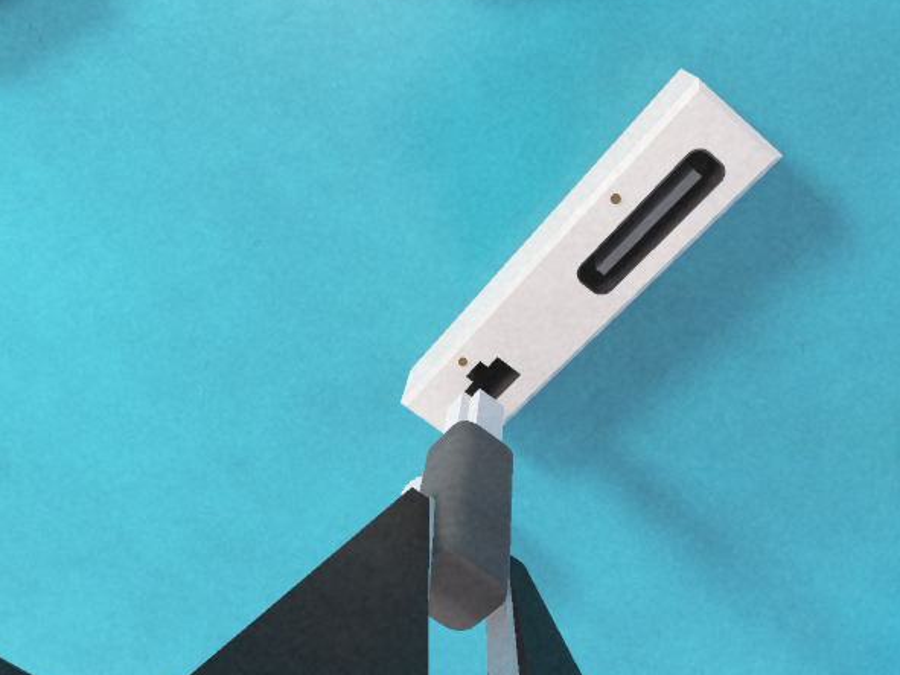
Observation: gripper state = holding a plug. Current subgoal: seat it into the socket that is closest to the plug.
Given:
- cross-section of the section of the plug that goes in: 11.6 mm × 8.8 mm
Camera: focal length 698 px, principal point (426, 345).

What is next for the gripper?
Shift the plug 3.0 mm right and 4.0 mm to the near side. Then slide it straight in.
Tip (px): (475, 414)
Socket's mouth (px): (492, 383)
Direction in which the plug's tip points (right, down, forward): [0.13, -0.46, 0.88]
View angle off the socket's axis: 30°
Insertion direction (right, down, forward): [0.13, -0.45, 0.88]
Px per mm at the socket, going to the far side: 3.9
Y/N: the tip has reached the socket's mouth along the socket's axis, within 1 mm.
No
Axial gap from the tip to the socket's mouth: 7.2 mm
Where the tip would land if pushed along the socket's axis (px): (477, 396)
